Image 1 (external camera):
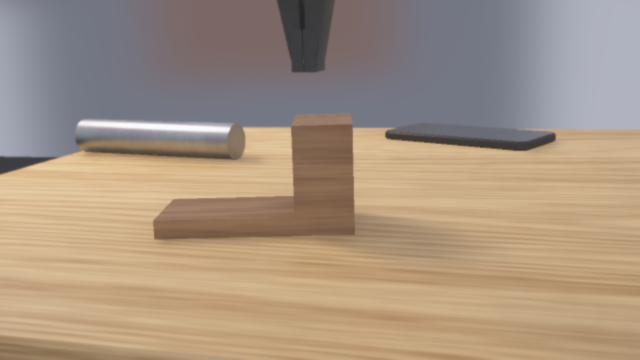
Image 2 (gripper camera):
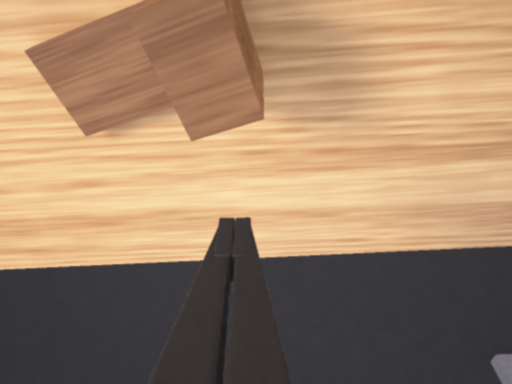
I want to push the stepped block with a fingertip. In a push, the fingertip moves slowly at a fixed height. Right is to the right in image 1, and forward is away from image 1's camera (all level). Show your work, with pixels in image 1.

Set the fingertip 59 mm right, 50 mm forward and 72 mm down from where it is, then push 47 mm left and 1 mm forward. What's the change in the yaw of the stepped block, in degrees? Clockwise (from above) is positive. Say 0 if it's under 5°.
Center of mass: (296, 185)
Path: (422, 196) to (336, 198)
The line of the push goes through the center of mass.
That leaves almost no lever to turn it.
Answer: 0
